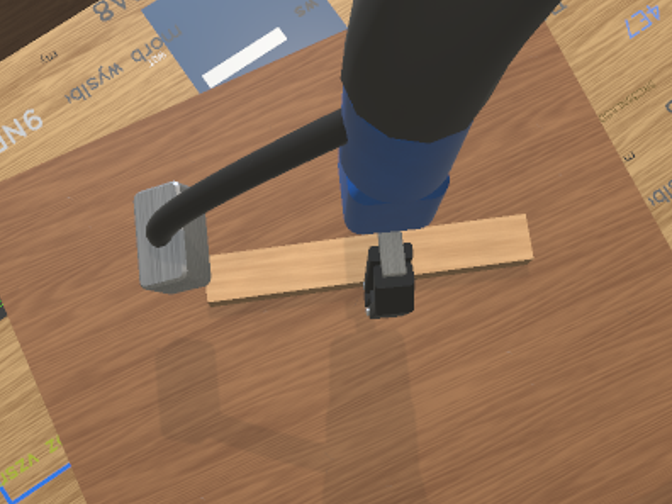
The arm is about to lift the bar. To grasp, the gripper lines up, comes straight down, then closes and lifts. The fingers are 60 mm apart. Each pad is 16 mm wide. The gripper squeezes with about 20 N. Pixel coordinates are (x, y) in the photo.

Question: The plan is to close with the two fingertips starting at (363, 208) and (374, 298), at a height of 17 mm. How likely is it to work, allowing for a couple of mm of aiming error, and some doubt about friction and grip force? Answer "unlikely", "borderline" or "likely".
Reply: borderline
